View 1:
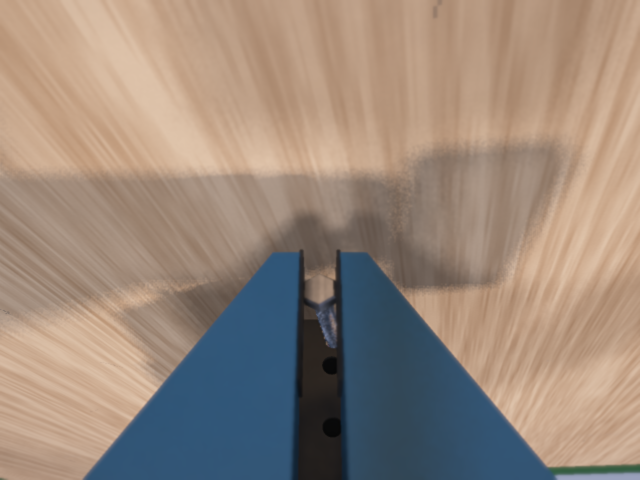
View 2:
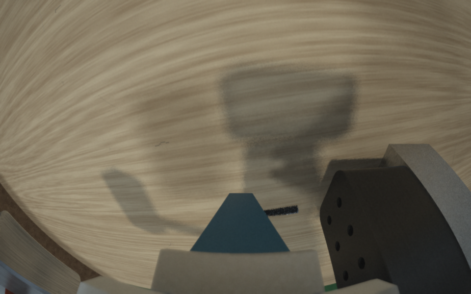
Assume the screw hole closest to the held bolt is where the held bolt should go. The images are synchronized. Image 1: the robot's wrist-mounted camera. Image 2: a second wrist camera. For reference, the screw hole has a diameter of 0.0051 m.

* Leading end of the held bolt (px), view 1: [334, 340]
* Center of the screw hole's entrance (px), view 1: [331, 365]
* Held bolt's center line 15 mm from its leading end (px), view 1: [326, 312]
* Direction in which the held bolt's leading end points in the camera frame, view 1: [0.14, 0.54, 0.83]
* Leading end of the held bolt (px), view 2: [297, 209]
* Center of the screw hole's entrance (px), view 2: [339, 202]
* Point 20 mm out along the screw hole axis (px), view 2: [300, 205]
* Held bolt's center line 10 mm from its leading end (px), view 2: [275, 212]
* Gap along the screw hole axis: 21.6 mm
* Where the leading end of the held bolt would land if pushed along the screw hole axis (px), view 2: [340, 205]
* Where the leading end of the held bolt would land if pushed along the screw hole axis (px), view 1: [332, 371]

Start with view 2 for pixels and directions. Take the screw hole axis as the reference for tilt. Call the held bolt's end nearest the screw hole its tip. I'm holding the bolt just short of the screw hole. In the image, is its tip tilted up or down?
Up

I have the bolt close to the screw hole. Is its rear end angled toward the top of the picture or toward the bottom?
Bottom

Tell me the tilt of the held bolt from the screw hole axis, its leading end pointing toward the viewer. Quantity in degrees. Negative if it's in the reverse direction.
6

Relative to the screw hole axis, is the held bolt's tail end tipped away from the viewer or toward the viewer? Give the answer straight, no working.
Away

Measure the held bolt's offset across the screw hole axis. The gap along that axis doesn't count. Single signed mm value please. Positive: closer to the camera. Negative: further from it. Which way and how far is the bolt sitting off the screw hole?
1.2

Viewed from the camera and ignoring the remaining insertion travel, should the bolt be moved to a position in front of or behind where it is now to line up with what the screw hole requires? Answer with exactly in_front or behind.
behind
